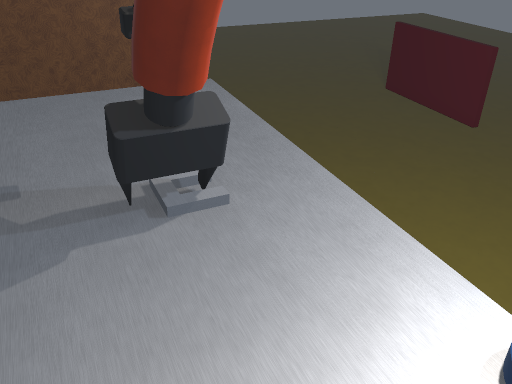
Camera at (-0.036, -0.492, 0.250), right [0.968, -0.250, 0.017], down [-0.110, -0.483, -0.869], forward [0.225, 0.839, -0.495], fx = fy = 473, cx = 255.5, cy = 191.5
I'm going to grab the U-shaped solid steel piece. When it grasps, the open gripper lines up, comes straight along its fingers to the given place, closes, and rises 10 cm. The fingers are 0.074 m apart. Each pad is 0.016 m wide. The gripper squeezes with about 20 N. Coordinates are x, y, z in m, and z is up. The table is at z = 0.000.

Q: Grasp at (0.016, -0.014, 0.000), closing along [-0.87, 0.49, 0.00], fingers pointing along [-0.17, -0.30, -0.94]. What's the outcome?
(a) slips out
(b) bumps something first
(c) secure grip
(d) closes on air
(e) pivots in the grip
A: b
